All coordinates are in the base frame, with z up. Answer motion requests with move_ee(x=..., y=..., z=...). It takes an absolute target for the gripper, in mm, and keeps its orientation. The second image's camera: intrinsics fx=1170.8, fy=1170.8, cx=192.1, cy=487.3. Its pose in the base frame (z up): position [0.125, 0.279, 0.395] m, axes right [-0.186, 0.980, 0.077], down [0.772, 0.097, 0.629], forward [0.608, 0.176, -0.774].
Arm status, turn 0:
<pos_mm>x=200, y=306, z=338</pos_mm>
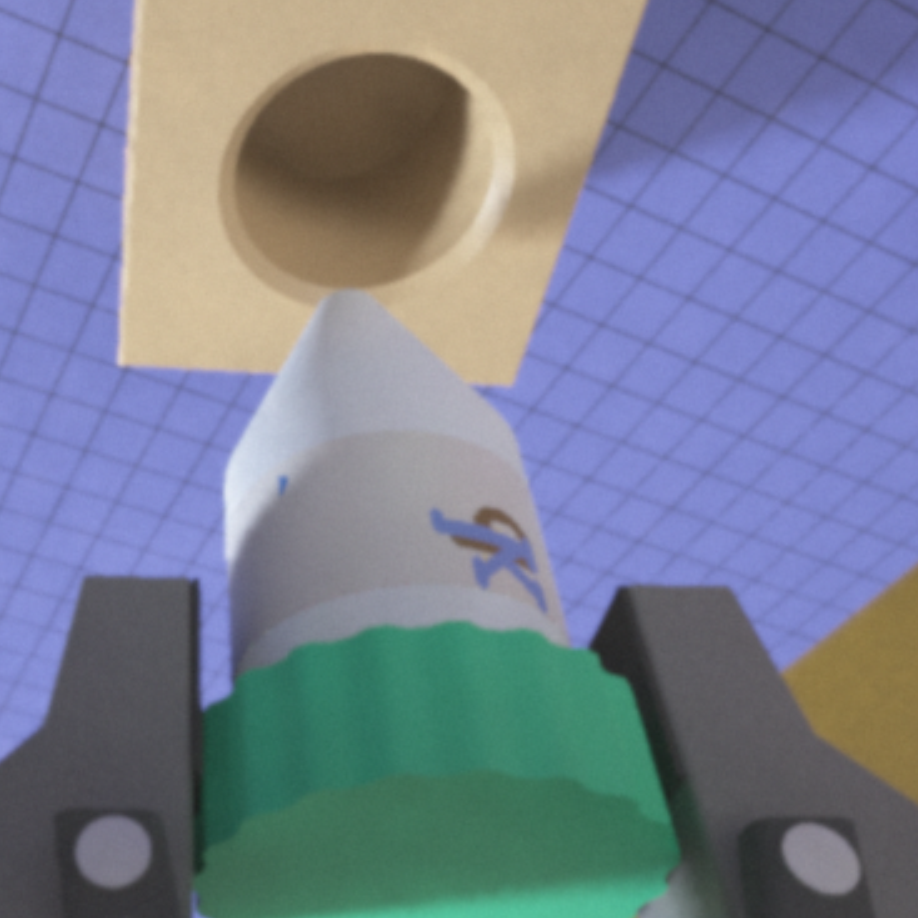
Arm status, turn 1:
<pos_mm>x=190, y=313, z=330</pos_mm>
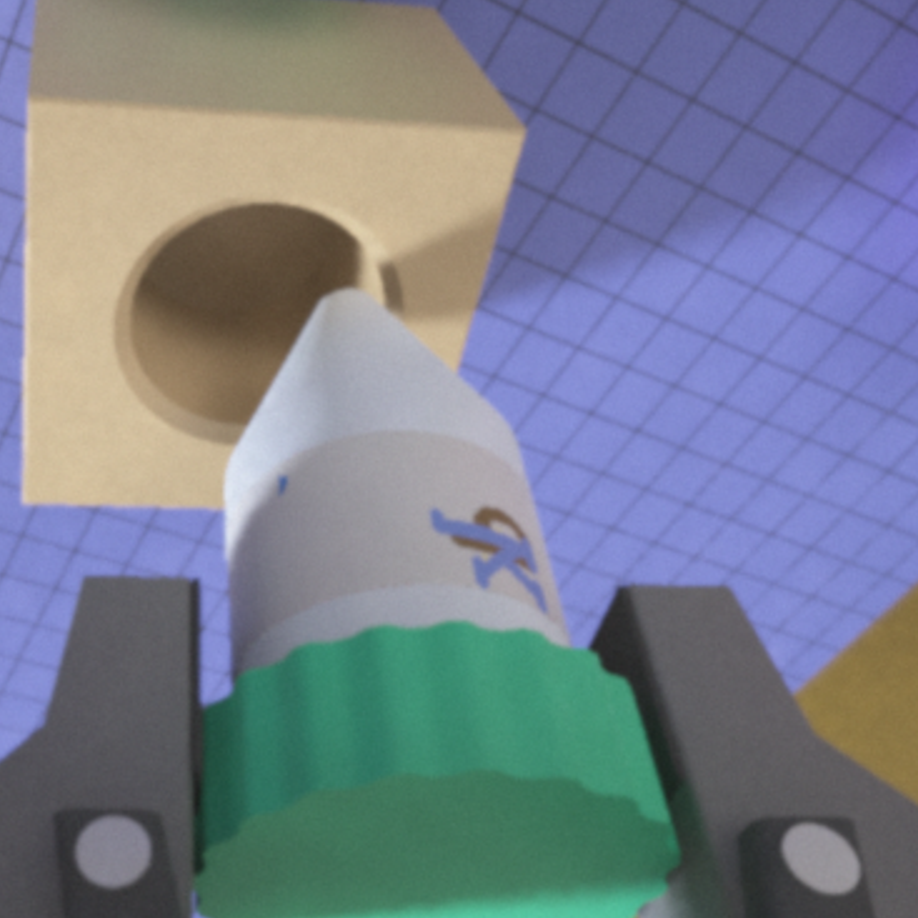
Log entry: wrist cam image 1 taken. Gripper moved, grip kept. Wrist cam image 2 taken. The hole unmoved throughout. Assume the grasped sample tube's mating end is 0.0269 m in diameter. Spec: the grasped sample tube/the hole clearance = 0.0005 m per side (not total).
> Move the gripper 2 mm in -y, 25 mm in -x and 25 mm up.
move_ee(x=165, y=311, z=355)
